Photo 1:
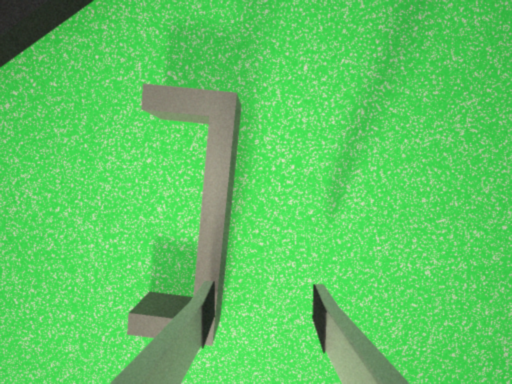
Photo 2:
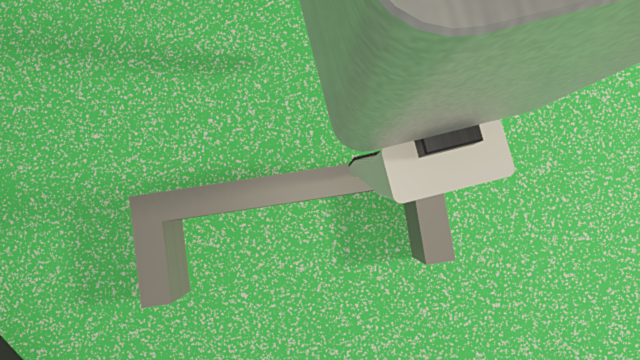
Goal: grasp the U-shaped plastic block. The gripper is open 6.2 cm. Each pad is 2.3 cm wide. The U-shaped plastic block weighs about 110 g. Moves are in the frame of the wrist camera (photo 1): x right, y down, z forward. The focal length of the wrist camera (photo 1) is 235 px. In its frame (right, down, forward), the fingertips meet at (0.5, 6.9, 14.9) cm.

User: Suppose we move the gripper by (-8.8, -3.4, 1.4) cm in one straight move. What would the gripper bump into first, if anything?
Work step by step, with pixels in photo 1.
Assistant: Path of the gripper's tip: (263, 299) to (136, 241)
Height above the table: 3.6 cm to 2.3 cm
After 6.4 cm, a finger hits the U-shaped plastic block at (221, 245).
Answer: The U-shaped plastic block
